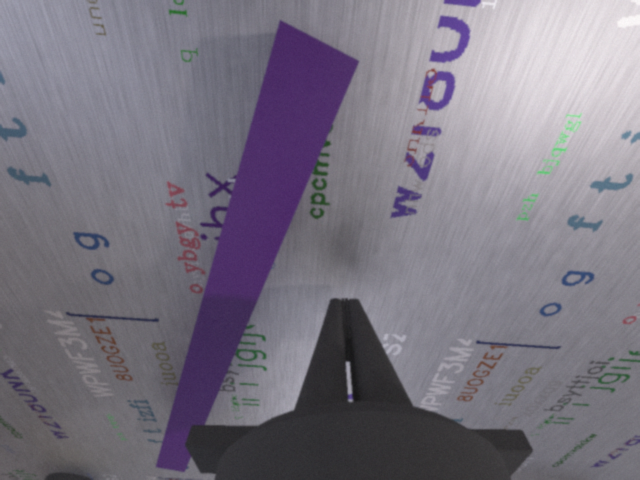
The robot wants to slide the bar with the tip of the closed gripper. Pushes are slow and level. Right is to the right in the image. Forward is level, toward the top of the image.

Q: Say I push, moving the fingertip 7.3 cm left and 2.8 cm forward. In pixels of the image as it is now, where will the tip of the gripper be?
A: (179, 262)

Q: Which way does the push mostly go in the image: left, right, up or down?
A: left

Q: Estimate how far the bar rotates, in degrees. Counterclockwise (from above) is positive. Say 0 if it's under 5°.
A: 20
